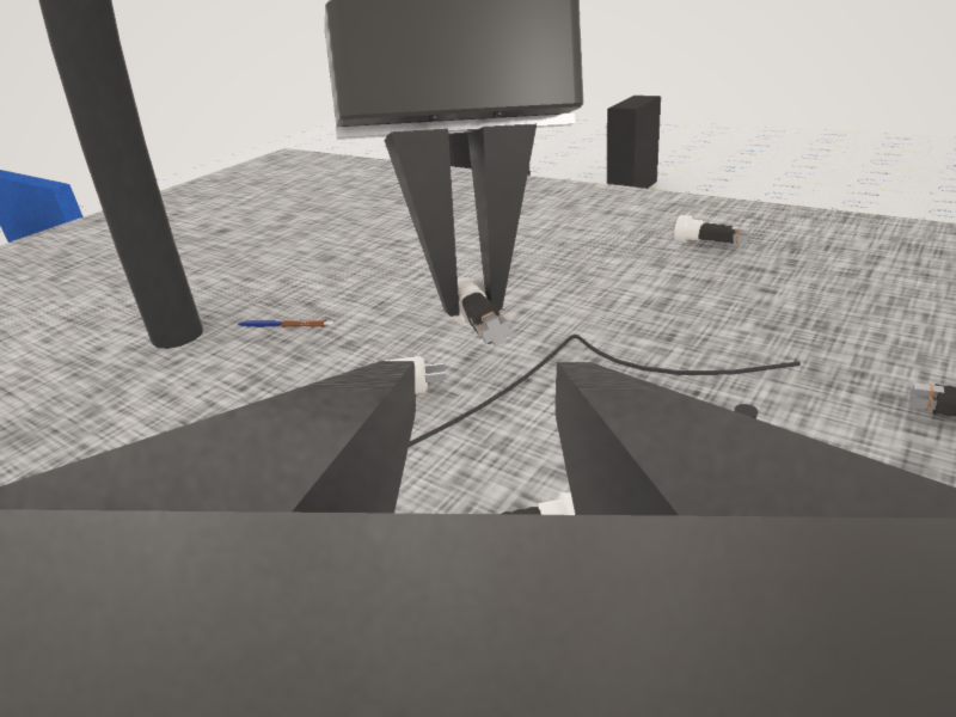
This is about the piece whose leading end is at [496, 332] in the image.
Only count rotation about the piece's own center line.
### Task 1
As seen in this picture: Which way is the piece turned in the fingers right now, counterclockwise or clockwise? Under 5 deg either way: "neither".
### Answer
Counterclockwise
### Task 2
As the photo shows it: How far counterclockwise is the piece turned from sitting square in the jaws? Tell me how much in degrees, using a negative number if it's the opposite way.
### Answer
18
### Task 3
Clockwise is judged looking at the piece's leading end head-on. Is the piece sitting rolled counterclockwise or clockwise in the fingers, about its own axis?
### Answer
Counterclockwise
